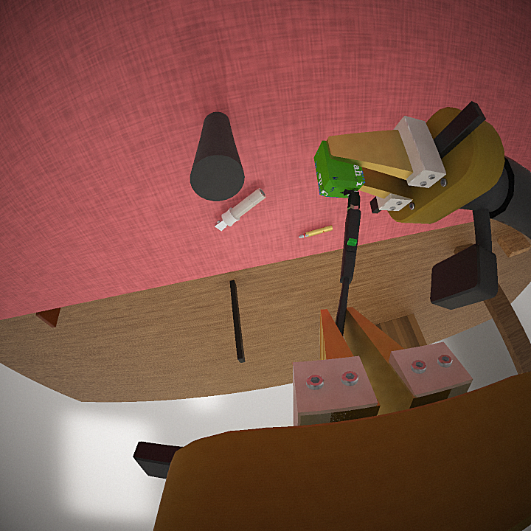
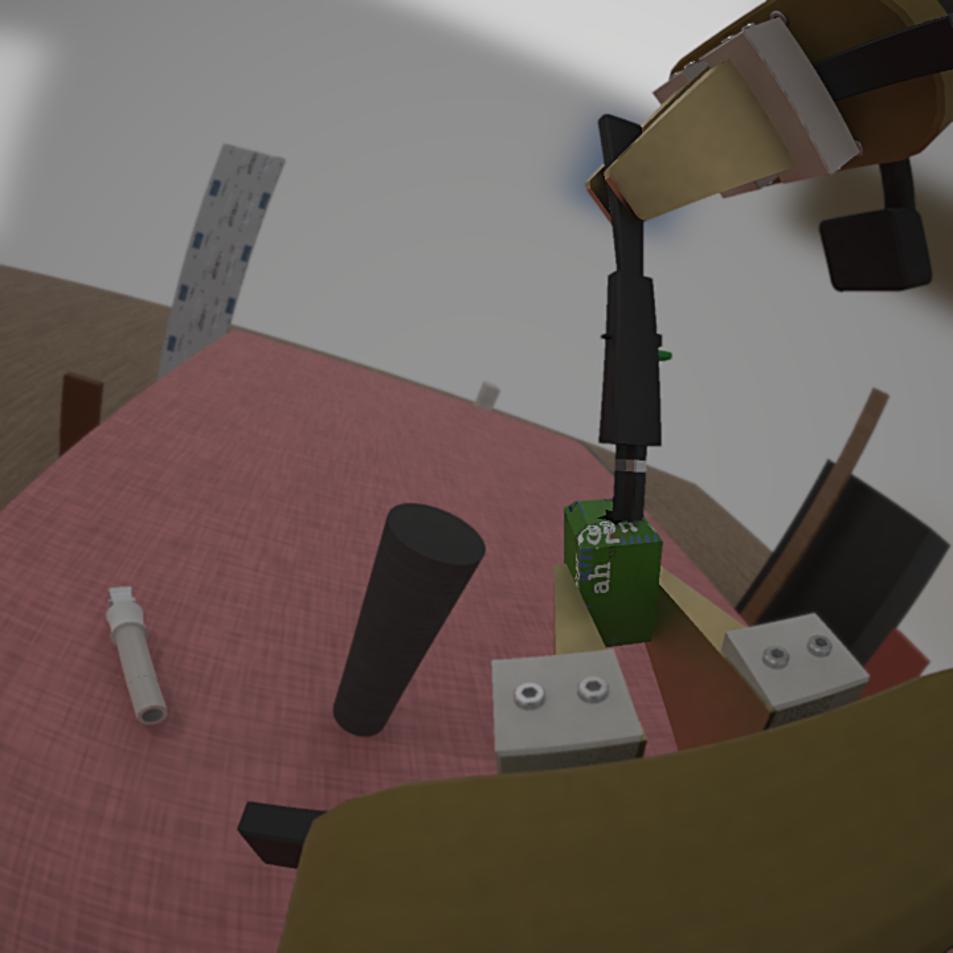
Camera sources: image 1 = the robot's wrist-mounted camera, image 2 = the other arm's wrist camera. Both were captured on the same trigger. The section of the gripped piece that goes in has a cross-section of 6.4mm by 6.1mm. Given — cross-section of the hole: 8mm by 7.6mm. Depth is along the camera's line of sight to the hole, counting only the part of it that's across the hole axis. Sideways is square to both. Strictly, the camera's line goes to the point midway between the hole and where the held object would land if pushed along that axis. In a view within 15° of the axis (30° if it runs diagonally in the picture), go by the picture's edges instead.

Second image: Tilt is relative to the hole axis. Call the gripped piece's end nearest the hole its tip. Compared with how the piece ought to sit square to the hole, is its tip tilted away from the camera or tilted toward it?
Toward it
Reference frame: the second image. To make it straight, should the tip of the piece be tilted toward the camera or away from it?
The tip should be tilted 18° away from the camera.
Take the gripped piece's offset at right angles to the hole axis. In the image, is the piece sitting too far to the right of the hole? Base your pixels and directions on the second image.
Yes
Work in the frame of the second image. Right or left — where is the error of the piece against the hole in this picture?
Right
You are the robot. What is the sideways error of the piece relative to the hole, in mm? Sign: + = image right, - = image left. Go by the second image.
+2 mm
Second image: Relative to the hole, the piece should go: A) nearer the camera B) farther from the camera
B
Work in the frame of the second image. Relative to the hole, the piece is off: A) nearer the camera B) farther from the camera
A
